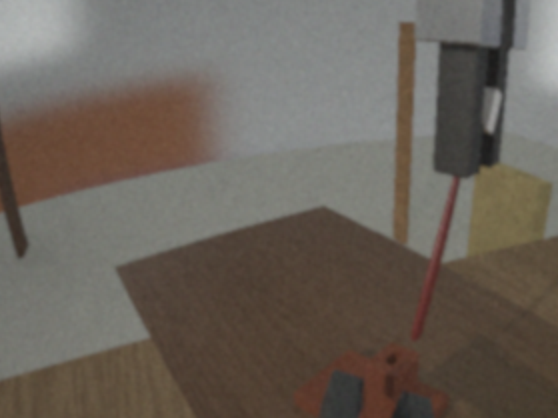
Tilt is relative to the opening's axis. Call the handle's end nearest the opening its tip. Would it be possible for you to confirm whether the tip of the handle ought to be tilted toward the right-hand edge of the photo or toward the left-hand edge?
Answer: It ought to be tilted toward the right-hand edge.
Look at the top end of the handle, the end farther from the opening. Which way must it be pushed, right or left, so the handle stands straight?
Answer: Left
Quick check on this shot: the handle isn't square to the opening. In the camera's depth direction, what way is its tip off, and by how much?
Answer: Toward the camera, 19.1°
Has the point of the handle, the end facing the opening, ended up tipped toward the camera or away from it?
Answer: Toward the camera
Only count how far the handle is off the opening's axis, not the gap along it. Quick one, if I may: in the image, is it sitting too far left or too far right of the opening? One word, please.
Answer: right
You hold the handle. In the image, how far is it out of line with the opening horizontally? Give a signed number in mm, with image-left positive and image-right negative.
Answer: -10.4 mm
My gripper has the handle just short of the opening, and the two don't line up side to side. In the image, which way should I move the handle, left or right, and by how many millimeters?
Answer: Left, 10.4 mm
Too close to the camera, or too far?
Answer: Too far.
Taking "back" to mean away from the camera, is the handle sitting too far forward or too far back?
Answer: too far back
